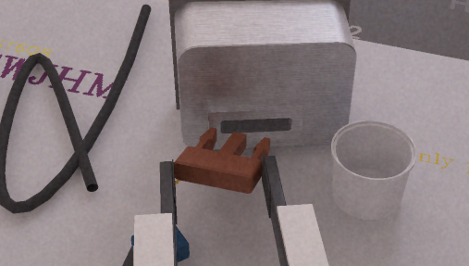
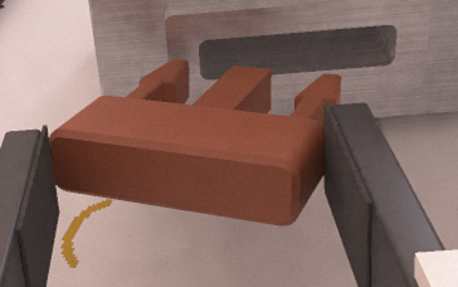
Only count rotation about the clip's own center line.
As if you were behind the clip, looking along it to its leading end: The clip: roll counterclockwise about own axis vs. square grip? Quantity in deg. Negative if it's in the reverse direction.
-3
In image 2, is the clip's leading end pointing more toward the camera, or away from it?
away
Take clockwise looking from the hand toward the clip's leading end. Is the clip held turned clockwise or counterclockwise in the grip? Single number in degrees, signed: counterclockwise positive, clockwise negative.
-3
